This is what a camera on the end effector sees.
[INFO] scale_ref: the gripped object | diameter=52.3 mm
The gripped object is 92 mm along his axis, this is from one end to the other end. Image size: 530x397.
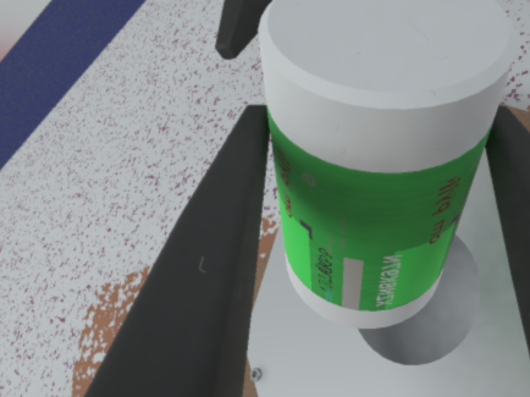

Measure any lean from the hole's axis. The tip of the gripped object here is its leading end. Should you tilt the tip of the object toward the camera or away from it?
toward
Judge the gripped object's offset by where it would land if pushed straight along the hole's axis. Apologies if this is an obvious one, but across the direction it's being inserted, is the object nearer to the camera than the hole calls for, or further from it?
further
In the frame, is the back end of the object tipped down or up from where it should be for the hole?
up
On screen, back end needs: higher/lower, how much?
Lower, 29°
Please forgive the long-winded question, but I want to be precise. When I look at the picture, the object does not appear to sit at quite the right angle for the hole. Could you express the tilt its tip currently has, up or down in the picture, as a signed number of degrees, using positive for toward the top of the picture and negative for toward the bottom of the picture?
-29°
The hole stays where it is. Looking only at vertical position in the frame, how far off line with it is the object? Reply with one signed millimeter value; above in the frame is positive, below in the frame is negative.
+2 mm
